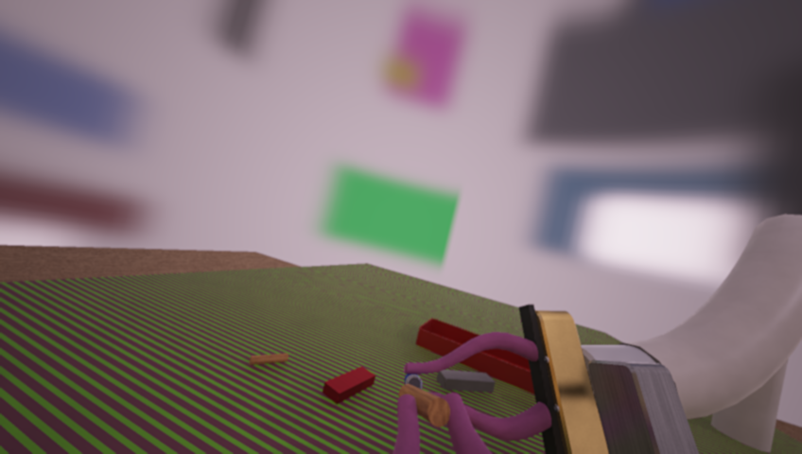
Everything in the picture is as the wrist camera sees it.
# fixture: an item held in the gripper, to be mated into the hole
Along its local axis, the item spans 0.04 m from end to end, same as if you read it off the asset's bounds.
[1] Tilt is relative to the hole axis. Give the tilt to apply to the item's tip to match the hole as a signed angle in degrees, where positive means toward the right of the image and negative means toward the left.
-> +15°

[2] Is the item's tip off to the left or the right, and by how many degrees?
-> The left, 15°

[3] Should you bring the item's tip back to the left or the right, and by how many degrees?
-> The right, 15°

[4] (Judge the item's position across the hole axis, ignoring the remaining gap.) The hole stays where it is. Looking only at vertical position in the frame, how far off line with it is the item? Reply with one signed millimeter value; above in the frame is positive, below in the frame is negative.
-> +3 mm

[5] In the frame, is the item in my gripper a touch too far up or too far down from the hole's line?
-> up

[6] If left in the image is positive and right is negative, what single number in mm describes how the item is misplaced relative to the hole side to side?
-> +8 mm

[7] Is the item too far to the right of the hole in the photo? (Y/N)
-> N

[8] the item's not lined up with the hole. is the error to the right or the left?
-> to the left
